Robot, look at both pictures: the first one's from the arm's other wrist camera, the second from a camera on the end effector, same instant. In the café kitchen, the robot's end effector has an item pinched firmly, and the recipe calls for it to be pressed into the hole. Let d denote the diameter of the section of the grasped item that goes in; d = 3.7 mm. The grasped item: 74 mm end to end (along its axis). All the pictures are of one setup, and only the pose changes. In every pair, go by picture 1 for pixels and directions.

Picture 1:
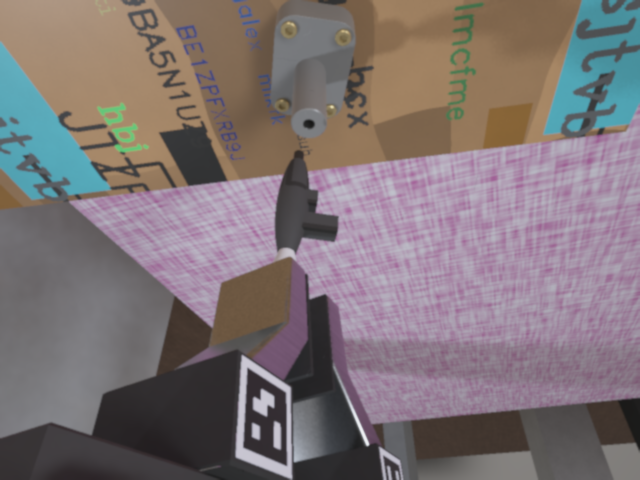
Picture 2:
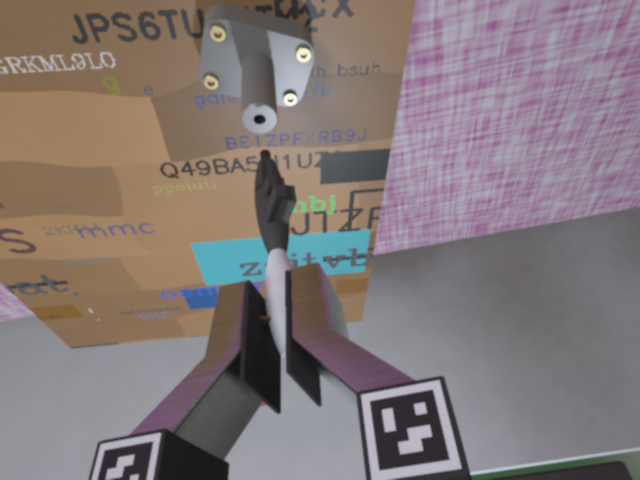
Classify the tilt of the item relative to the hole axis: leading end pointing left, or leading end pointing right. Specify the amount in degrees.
right, 3.6 deg
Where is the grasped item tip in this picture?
(299, 153)

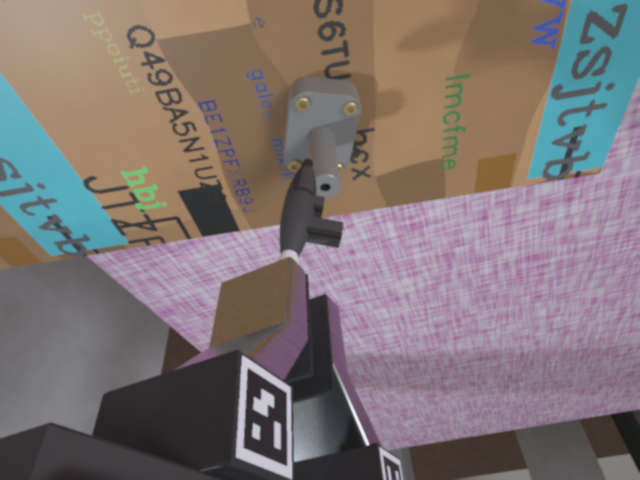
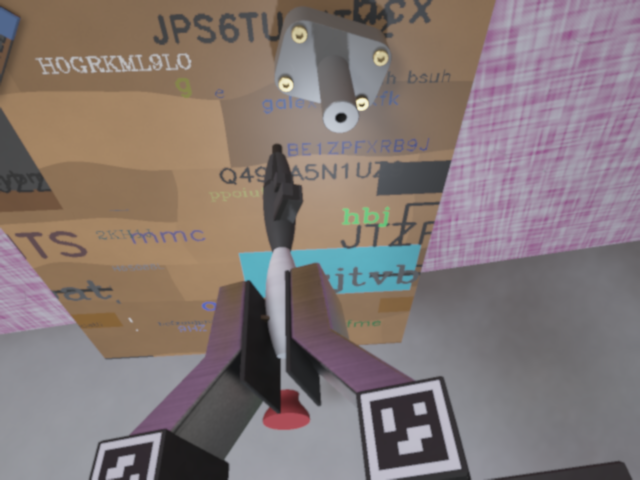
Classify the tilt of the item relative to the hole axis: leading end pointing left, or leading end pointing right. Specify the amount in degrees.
right, 10.4 deg
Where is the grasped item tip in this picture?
(308, 162)

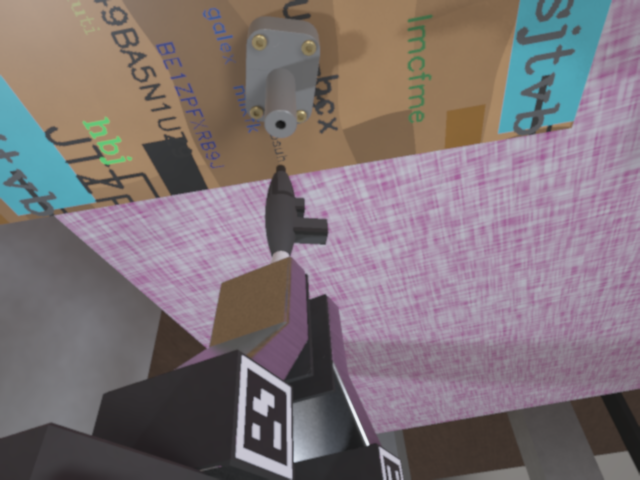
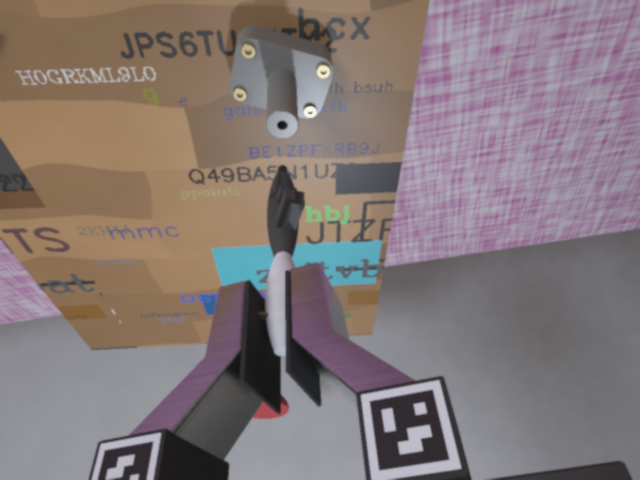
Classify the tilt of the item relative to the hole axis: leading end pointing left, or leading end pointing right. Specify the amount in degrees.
0.0 deg
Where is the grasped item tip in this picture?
(280, 168)

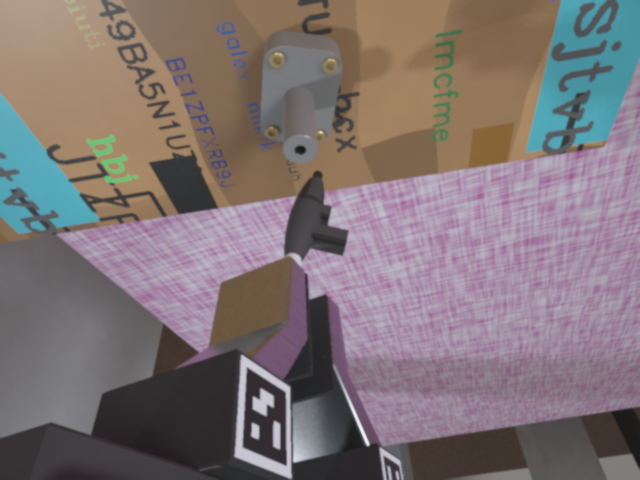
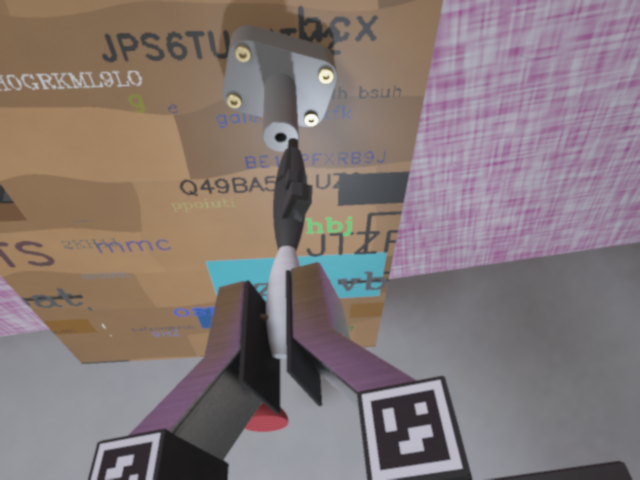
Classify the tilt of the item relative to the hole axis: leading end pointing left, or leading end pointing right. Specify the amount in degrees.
right, 13.1 deg
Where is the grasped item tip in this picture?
(318, 174)

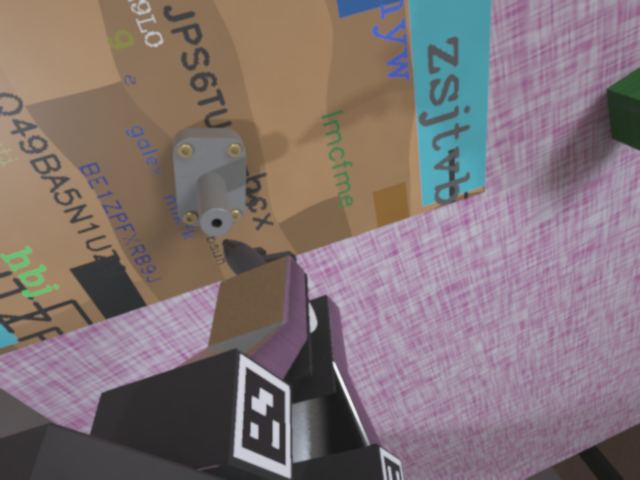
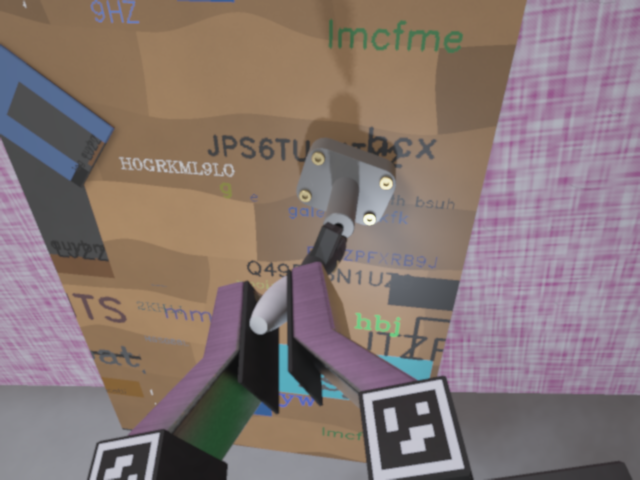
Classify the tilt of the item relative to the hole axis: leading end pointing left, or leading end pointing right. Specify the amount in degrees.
left, 12.5 deg
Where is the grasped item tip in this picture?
(226, 243)

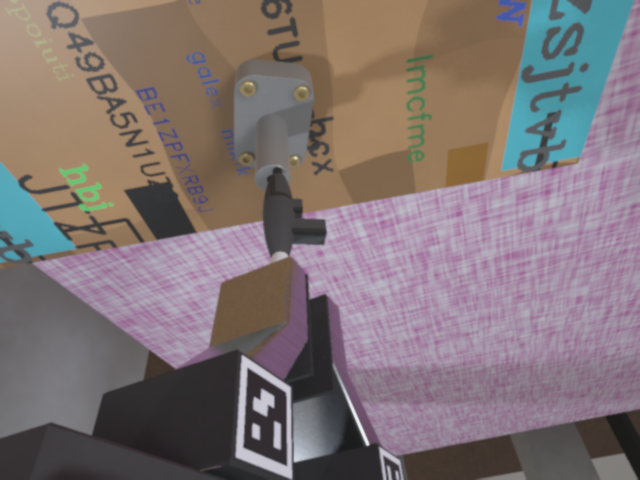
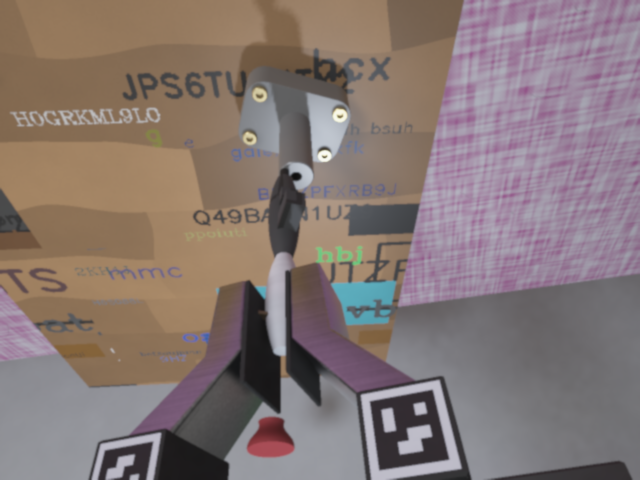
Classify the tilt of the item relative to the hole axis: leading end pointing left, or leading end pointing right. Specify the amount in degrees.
right, 0.2 deg
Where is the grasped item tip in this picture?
(277, 170)
